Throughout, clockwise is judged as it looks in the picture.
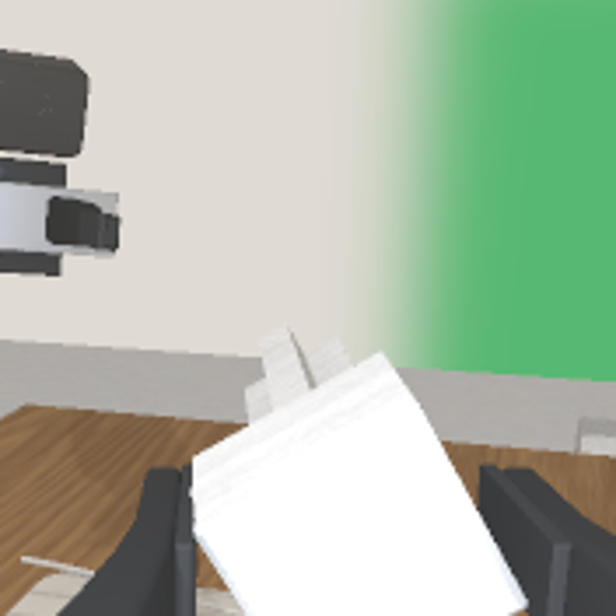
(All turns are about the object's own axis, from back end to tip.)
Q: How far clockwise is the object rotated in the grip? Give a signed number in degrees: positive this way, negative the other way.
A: -31
